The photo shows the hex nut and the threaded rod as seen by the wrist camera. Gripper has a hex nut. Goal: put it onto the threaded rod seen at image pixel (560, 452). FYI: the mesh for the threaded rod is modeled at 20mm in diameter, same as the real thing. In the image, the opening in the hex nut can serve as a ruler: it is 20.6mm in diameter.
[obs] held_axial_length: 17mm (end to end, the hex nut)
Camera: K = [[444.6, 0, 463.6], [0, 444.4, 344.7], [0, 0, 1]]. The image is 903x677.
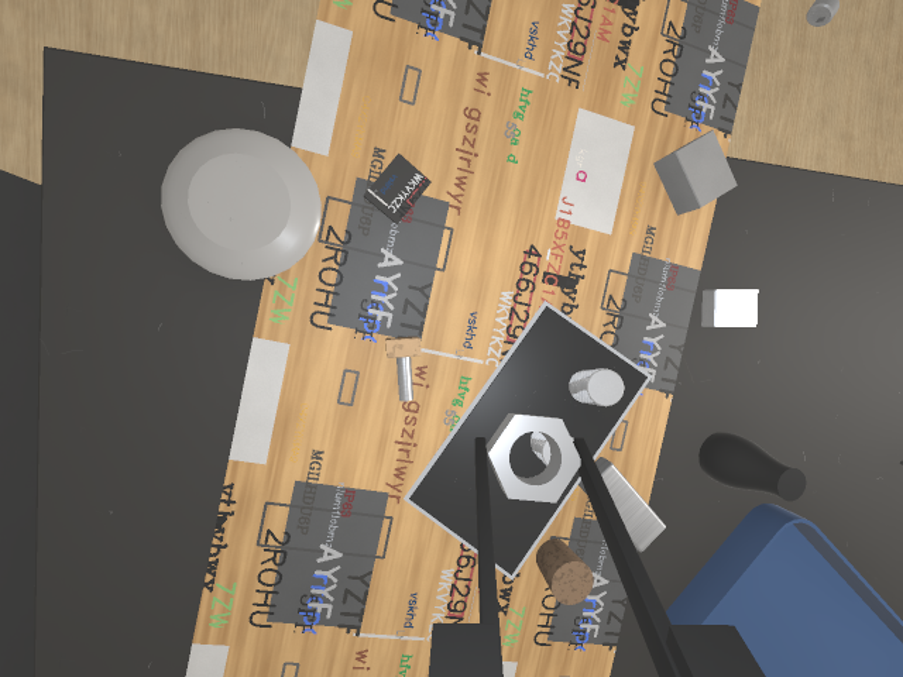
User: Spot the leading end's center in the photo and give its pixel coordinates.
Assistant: (526, 453)

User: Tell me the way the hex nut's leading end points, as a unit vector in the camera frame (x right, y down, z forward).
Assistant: [-0.06, 0.12, 0.99]

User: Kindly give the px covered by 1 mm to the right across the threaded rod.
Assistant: 2.0

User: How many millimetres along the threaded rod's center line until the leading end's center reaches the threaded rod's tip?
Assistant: Unclear when looking along the axis: roughly 30 to 54 mm. A side view would help.

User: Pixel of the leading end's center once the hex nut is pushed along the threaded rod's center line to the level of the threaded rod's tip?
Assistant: (516, 440)

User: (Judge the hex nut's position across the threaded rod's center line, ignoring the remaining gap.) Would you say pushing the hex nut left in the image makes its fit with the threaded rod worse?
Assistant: Yes

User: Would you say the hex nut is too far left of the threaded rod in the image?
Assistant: Yes

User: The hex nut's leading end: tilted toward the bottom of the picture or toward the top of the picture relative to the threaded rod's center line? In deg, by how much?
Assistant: down, 2 degrees

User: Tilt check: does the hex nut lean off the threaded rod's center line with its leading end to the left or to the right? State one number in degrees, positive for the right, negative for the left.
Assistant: -4

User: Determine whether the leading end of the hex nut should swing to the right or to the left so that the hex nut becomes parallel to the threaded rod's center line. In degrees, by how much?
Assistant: right, 4 degrees

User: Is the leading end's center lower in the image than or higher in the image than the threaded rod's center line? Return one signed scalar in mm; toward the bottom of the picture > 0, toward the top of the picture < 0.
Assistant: -6
